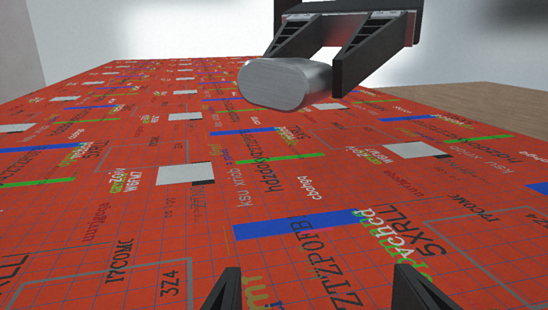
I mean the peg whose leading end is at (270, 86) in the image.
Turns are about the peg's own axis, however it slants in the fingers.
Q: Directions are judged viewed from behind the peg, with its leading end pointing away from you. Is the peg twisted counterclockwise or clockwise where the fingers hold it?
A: Counterclockwise
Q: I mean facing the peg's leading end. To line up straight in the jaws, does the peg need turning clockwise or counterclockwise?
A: Counterclockwise
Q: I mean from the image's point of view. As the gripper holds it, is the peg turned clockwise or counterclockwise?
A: Clockwise
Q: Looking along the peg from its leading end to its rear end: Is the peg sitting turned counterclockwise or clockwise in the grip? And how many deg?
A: Clockwise, 9 deg
